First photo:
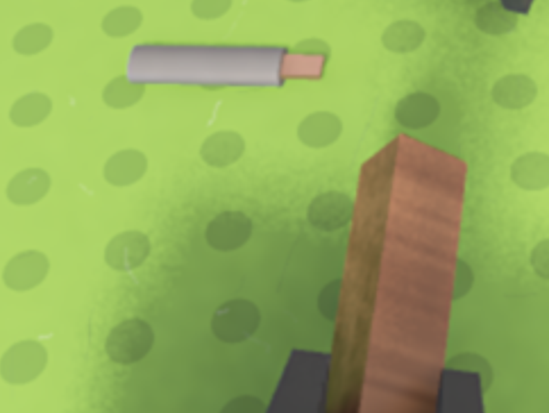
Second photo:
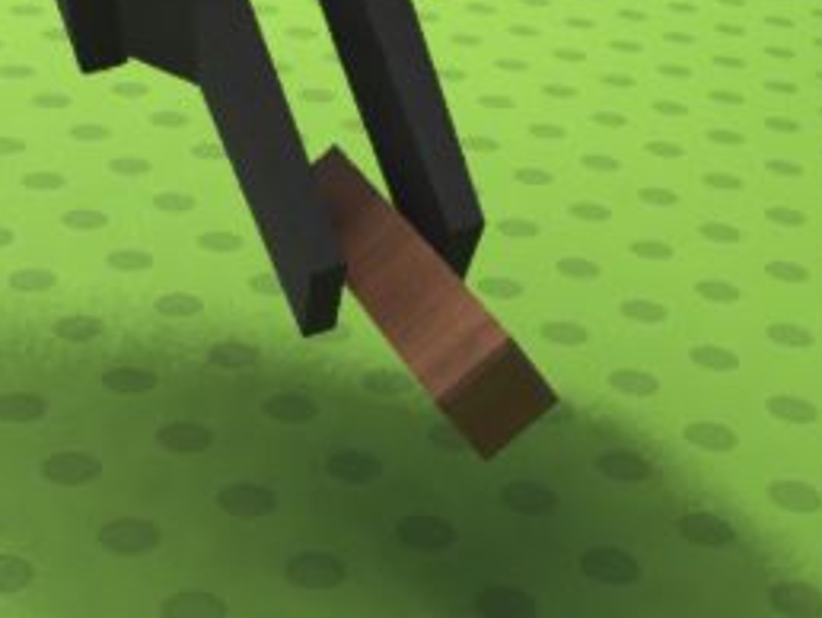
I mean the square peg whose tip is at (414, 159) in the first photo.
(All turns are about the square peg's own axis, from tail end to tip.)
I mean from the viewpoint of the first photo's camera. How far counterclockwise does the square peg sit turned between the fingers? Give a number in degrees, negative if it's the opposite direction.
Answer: -27
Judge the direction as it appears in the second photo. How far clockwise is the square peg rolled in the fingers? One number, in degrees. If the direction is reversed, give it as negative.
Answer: -27
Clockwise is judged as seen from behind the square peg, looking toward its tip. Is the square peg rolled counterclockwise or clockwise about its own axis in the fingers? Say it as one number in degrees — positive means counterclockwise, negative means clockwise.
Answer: -27
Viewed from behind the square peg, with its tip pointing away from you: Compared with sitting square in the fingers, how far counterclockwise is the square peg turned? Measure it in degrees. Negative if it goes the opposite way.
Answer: -27
